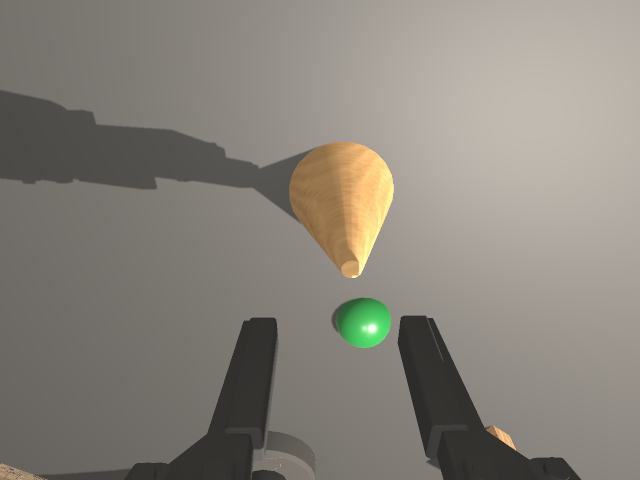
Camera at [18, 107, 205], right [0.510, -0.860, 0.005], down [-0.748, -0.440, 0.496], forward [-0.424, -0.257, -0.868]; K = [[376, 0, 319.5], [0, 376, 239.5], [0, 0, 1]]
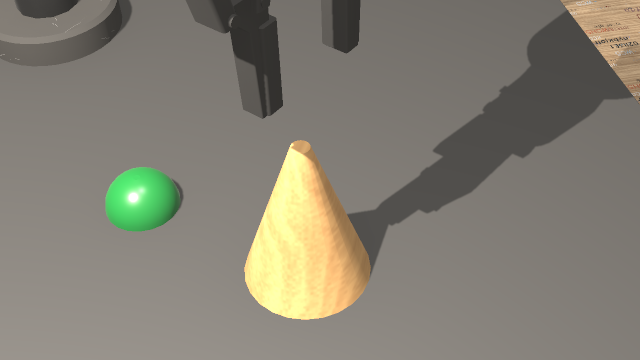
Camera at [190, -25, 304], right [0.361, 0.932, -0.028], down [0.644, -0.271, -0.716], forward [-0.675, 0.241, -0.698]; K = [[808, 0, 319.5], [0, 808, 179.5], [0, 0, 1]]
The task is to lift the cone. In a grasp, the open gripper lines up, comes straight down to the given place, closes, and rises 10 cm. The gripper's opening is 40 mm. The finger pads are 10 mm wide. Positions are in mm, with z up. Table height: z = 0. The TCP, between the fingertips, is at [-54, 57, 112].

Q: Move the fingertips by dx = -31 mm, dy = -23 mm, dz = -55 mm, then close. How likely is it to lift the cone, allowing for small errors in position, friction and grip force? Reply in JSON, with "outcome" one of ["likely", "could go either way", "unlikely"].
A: {"outcome": "unlikely"}
